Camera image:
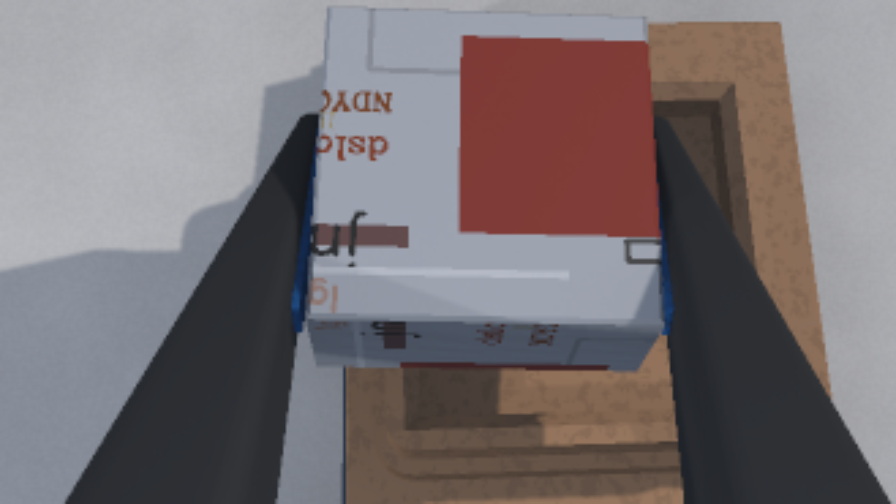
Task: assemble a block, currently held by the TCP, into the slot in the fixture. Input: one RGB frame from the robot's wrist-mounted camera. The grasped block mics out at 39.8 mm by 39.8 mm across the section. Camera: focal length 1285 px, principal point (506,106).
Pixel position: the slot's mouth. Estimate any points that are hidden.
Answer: (579,244)
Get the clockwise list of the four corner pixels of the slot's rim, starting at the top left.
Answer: (415,97), (722,94), (757,404), (419,414)
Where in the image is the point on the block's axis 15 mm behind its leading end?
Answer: (485,175)
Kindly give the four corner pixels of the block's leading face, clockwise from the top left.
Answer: (338,85), (619,93), (632,368), (321,363)
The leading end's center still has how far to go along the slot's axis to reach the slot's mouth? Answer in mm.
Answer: 7.3 mm
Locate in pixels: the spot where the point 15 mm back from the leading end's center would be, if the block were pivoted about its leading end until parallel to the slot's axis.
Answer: (484,182)
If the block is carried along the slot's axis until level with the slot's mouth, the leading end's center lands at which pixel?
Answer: (476,237)
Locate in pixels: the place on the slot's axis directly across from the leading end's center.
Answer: (586,228)
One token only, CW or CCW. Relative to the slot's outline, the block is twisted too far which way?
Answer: CW
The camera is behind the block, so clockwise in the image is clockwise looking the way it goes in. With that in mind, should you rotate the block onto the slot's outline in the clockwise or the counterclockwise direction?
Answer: Rotate it in the counterclockwise direction.
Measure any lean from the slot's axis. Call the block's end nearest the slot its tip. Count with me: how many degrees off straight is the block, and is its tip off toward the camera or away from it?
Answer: 3.6 degrees, toward the camera.
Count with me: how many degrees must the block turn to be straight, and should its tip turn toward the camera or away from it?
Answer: 3.6 degrees, away from the camera.
